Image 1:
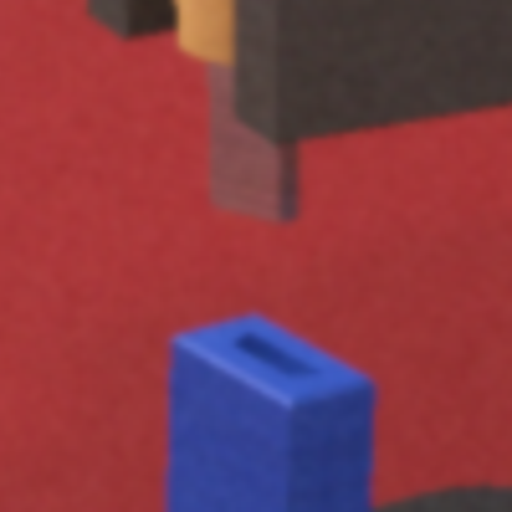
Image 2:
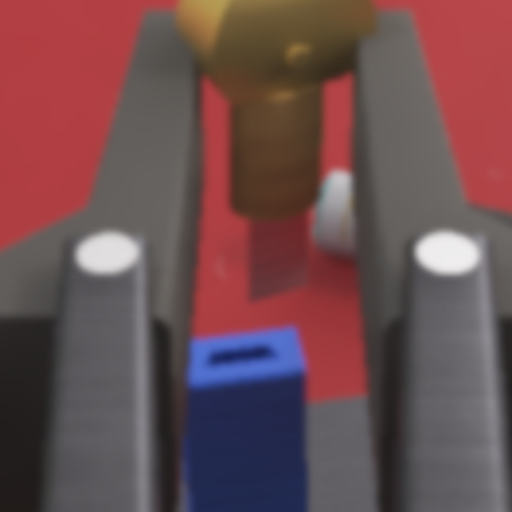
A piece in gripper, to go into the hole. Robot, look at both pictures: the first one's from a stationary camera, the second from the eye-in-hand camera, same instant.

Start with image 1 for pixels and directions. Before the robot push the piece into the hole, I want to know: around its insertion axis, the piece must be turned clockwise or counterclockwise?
Clockwise
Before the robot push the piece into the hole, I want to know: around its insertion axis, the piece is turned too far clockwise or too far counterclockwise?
Too far counterclockwise
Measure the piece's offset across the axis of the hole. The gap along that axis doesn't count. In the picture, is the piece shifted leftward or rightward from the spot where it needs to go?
It's shifted leftward.
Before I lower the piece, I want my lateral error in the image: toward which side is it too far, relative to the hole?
The left.
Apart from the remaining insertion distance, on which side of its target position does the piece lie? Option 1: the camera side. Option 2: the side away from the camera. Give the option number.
2
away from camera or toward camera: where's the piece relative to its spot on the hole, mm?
away from camera, 3.7 mm
